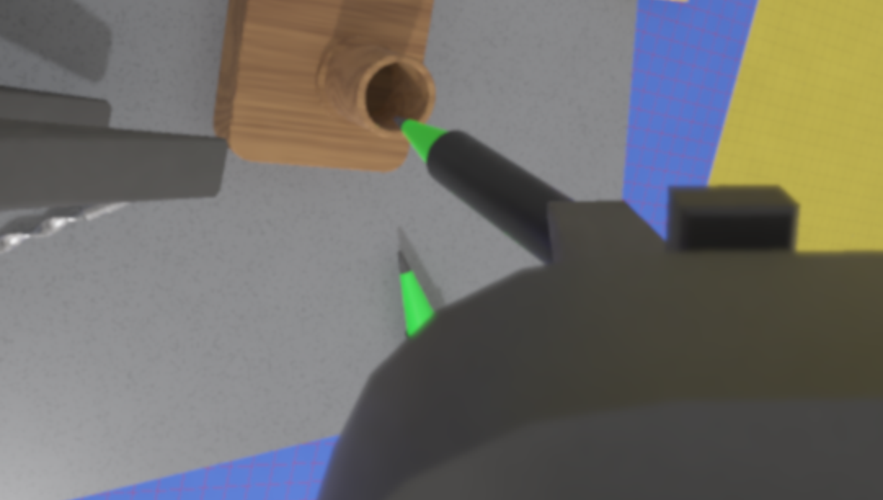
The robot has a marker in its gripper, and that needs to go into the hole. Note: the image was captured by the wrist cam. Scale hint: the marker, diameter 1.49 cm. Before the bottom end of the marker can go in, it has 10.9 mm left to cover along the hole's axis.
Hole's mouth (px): (398, 97)
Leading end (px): (396, 119)
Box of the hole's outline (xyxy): [365, 62, 429, 131]
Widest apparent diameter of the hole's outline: 70 px
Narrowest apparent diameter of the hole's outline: 63 px
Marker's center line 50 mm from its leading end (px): (480, 176)
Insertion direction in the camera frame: [-0.51, -0.24, 0.83]
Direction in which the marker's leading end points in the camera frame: [-0.52, -0.34, 0.79]
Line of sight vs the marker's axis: 29 degrees
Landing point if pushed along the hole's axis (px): (381, 112)
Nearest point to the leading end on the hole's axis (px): (412, 103)

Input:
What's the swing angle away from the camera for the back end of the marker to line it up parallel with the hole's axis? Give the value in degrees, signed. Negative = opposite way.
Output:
-3

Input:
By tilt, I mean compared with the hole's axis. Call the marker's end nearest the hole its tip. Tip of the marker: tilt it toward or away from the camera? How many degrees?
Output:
Away, 3°

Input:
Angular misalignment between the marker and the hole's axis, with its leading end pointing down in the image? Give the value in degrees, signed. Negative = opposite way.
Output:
-5

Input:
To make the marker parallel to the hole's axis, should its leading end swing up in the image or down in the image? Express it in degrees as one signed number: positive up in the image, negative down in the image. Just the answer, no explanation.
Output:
-5

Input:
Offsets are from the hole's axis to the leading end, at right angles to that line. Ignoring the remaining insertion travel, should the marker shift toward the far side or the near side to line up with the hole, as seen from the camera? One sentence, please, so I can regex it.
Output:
It should shift toward the far side.

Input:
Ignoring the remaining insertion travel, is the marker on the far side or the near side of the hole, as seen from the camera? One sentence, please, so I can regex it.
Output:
It is on the near side.

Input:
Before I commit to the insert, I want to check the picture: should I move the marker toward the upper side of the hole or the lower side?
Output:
Move it toward the upper side in the picture.

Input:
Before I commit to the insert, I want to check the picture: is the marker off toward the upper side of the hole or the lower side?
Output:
It's off toward the lower side in the picture.
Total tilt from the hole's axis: 6 degrees
